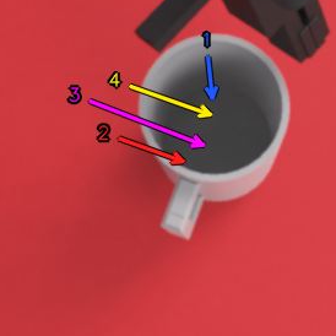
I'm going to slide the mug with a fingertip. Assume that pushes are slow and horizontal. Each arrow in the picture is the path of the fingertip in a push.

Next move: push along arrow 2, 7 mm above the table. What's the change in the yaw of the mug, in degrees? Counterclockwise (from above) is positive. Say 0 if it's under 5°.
13
